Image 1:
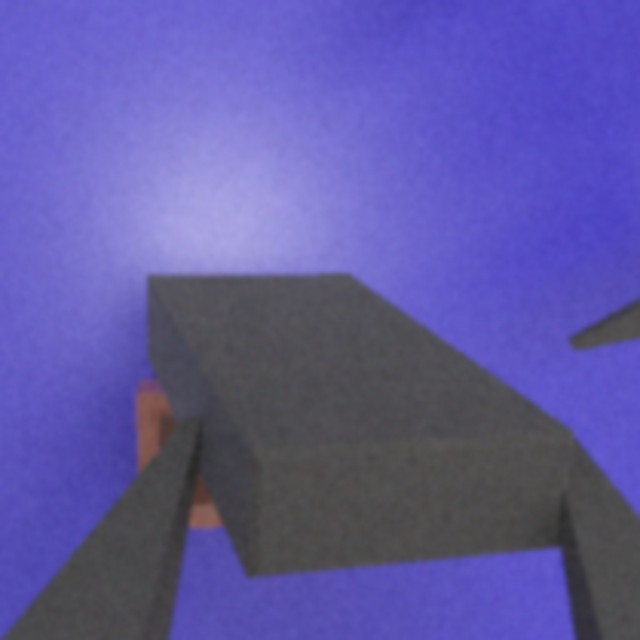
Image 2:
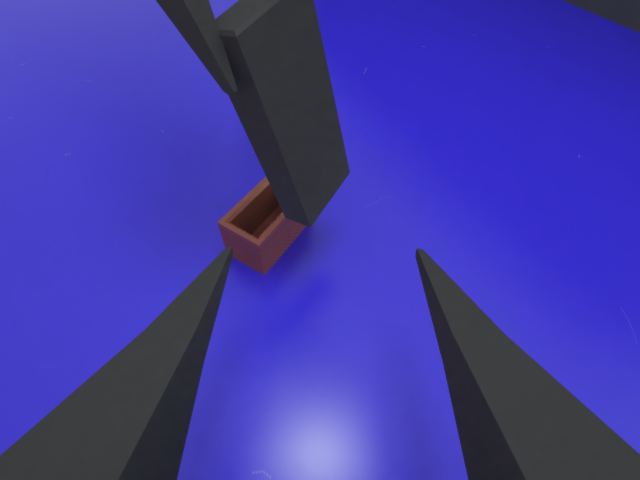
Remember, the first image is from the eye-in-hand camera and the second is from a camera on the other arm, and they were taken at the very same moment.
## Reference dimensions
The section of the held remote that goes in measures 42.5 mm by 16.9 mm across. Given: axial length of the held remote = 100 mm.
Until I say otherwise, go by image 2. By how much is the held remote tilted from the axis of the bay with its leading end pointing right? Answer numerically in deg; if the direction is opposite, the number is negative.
14

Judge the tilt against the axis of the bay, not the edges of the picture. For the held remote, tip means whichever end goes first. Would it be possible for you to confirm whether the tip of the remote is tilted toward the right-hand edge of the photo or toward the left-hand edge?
It is tilted toward the right-hand edge.

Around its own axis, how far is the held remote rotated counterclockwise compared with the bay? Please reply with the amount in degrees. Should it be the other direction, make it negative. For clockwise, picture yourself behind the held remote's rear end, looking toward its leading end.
0

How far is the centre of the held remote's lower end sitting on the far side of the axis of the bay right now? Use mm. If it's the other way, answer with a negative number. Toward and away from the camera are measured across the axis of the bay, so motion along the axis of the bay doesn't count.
-17.3

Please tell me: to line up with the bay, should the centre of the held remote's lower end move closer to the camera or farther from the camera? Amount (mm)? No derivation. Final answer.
Farther, 17.3 mm

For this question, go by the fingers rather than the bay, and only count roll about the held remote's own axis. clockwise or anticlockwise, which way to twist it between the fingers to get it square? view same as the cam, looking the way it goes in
anticlockwise

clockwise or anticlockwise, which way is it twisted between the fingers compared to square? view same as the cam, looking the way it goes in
clockwise

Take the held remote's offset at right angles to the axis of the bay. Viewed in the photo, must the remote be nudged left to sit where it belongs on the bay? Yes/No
Yes

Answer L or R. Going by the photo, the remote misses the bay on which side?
R
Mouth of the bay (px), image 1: [262, 459]
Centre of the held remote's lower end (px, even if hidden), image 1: [248, 312]
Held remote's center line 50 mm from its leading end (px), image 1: [312, 384]
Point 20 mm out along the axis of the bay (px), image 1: [270, 475]
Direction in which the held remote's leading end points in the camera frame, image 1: [-0.31, -0.31, 0.90]
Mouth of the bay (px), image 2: [266, 204]
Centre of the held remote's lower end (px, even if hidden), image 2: [319, 196]
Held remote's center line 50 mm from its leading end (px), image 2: [294, 121]
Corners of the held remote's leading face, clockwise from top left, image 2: [326, 169], [347, 175], [310, 226], [289, 218]
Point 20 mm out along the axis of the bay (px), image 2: [264, 181]
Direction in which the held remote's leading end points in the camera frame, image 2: [0.22, 0.58, 0.78]
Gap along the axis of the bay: 23.4 mm
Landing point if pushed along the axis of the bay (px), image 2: [317, 222]
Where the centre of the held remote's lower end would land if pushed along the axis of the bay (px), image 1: [240, 308]

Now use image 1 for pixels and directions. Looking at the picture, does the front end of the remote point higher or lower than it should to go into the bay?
higher

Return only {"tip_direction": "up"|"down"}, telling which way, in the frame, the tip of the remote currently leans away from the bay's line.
{"tip_direction": "up"}

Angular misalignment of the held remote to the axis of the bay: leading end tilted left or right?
Left

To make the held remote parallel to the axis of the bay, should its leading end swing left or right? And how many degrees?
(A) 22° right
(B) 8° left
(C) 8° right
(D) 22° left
C

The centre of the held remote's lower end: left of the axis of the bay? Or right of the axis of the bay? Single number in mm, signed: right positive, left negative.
-4.6
